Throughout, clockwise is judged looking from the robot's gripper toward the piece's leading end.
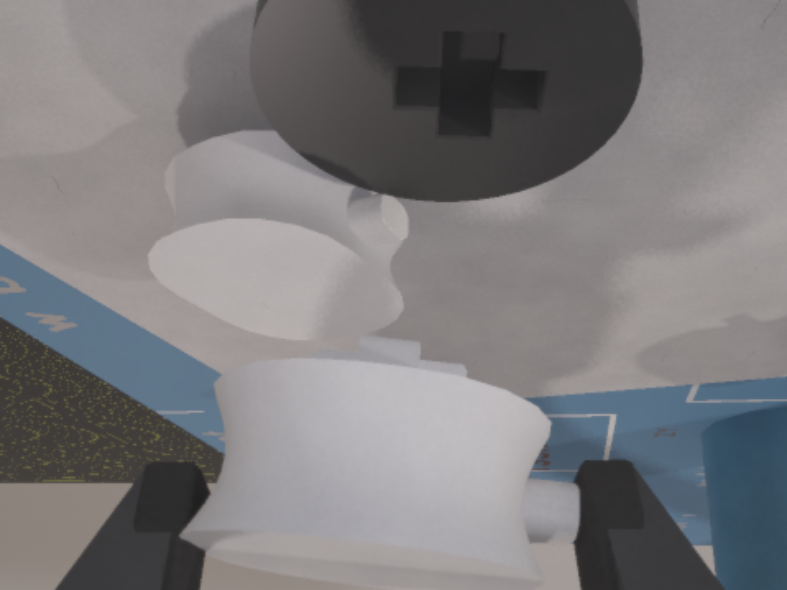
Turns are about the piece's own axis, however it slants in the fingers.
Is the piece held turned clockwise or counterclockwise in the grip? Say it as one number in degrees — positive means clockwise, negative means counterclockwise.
0
